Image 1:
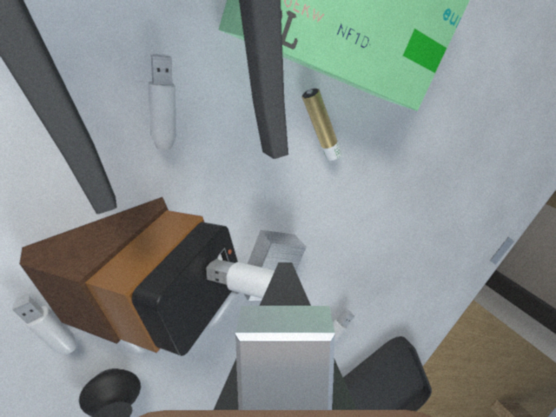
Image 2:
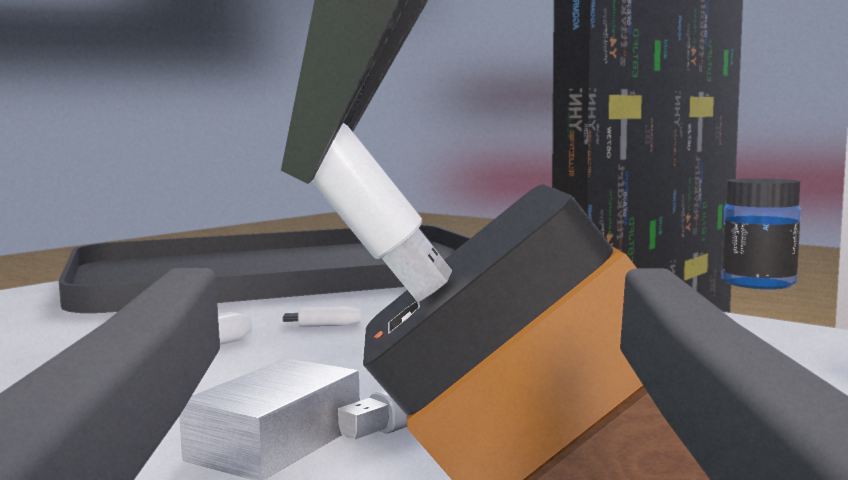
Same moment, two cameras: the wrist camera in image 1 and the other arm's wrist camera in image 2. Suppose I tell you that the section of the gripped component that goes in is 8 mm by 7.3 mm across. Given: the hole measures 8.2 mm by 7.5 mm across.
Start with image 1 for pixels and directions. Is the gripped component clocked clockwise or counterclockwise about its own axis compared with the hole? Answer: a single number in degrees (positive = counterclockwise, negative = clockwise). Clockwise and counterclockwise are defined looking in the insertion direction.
-19
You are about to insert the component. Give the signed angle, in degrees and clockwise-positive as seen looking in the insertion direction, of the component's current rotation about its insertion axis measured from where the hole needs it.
+19°
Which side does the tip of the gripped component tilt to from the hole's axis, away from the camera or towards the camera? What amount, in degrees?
Away, 1°
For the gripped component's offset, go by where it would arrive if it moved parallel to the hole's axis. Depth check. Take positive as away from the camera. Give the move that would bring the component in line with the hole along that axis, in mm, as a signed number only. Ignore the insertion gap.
+8.3
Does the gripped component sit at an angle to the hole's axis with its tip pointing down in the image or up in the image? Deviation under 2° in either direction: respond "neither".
neither
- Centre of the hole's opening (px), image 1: (222, 260)
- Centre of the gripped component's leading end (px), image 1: (211, 270)
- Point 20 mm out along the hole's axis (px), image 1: (259, 268)
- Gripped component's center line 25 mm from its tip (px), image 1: (259, 282)
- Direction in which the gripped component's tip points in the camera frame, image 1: [-0.89, -0.13, 0.44]
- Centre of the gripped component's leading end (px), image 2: (436, 286)
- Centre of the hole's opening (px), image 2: (403, 315)
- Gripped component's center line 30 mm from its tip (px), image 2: (342, 169)
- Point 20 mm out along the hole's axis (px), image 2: (341, 241)
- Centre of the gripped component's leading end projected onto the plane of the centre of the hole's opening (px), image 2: (439, 290)
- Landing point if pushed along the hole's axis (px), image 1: (209, 269)
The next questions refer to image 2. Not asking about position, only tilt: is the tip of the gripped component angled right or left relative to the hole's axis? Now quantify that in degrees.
Left, 1°
